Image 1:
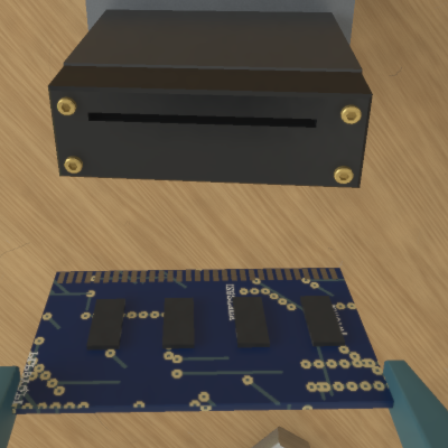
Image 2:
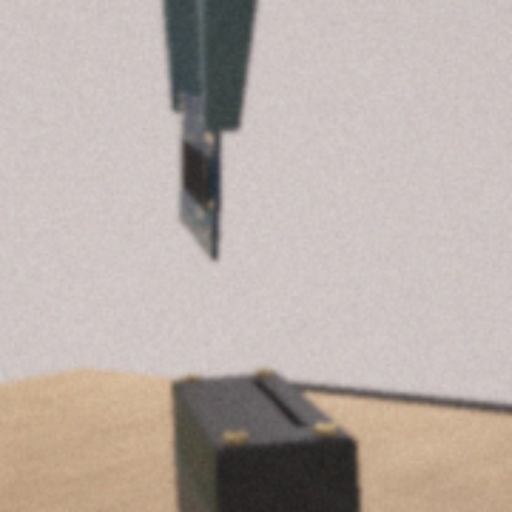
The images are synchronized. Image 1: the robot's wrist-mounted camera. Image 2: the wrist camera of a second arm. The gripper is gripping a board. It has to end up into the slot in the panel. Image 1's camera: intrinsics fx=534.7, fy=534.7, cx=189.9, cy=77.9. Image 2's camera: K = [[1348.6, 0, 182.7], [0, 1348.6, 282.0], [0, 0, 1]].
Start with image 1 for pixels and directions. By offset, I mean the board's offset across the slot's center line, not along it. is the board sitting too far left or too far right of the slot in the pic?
too far right
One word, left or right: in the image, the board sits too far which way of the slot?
right
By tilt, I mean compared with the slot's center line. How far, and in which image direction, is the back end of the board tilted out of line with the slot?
5° to the right
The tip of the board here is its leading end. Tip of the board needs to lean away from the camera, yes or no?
No
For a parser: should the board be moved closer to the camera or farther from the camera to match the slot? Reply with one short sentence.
It should be moved closer to the camera.
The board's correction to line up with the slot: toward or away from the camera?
Toward
